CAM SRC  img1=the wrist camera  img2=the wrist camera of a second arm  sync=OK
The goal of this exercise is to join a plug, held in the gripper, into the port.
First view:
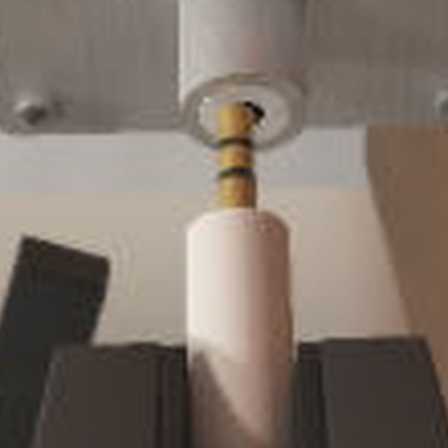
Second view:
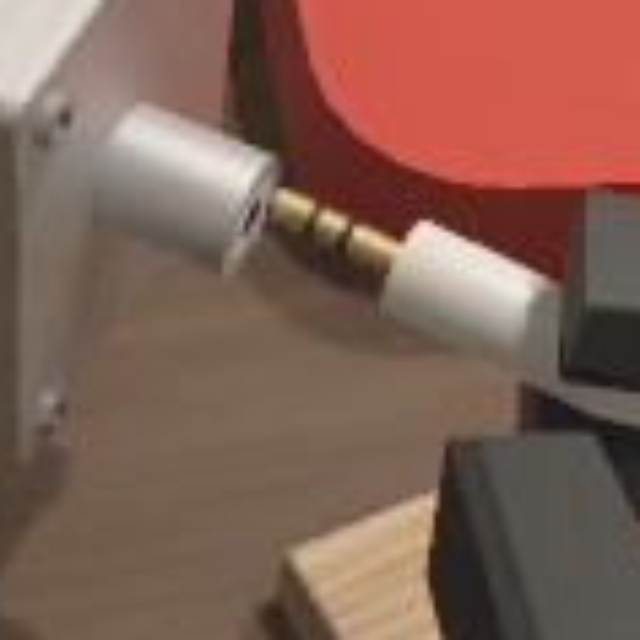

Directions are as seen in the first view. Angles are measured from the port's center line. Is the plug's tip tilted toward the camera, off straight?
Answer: Yes.
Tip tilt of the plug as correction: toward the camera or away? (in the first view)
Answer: As correction, the tip should be tilted 2.9° away from the camera.
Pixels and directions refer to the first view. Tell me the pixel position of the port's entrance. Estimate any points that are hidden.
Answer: x=244, y=114
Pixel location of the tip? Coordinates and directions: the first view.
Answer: x=235, y=110
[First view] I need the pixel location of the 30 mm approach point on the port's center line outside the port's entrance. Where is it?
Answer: x=250, y=381
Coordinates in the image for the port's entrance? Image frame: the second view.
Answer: x=251, y=218
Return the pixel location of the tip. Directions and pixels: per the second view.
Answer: x=271, y=201
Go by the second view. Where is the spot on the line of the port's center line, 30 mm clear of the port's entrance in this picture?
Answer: x=539, y=344
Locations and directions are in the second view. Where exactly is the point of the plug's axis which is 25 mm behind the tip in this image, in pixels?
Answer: x=506, y=315
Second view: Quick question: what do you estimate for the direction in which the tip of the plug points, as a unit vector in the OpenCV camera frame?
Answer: [-0.84, -0.46, 0.29]
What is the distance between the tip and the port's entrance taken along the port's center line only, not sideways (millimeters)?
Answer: 1 mm
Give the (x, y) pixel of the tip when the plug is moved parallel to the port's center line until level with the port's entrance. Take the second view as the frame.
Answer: x=261, y=197
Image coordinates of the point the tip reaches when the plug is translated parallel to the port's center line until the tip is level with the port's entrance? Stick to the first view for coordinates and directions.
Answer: x=235, y=101
